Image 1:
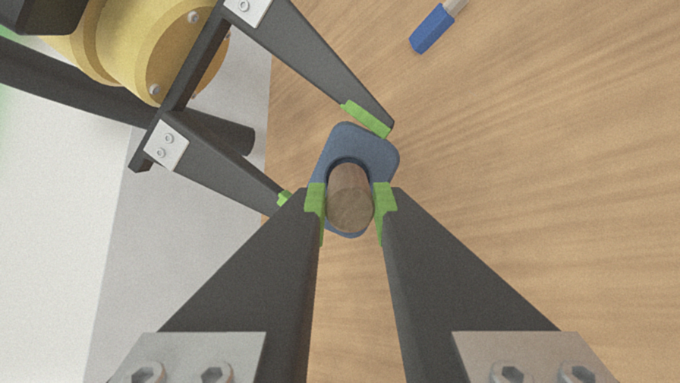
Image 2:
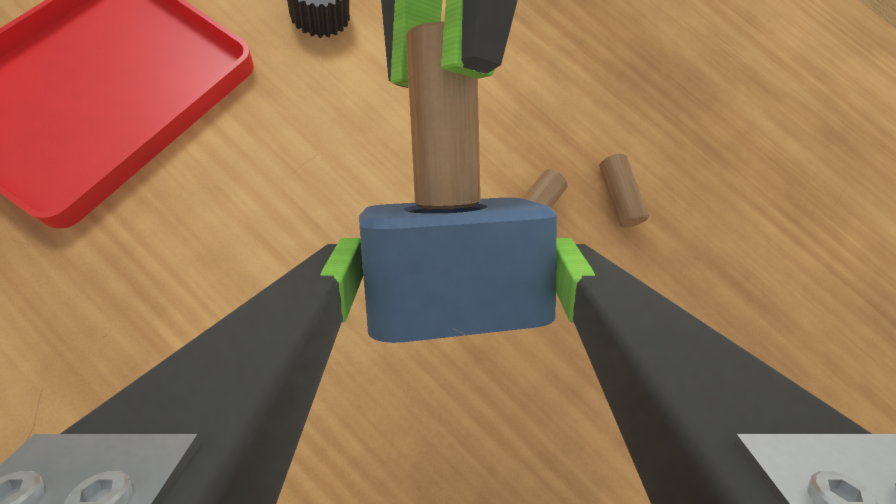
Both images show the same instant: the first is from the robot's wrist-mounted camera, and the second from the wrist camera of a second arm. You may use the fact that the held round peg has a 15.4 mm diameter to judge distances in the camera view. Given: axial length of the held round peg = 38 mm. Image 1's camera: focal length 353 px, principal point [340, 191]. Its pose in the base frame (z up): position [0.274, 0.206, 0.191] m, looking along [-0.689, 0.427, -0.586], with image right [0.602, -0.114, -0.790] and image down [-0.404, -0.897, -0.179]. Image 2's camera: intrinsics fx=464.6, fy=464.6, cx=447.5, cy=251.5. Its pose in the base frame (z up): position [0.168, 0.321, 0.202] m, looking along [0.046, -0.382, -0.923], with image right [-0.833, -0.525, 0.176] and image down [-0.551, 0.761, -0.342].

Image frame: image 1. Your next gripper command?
It's lined up and straight, so push it straight in.
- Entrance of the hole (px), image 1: [347, 179]
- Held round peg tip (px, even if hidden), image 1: [347, 181]
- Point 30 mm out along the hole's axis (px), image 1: [349, 199]
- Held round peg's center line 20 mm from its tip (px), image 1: [348, 194]
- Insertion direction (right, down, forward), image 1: [0.01, -0.26, 0.97]
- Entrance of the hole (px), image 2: [445, 207]
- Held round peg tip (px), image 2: [447, 205]
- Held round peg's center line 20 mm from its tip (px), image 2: [444, 116]
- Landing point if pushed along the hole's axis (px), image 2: [447, 207]
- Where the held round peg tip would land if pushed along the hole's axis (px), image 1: [347, 180]

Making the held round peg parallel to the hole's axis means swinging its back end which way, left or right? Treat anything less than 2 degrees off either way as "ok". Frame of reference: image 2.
ok
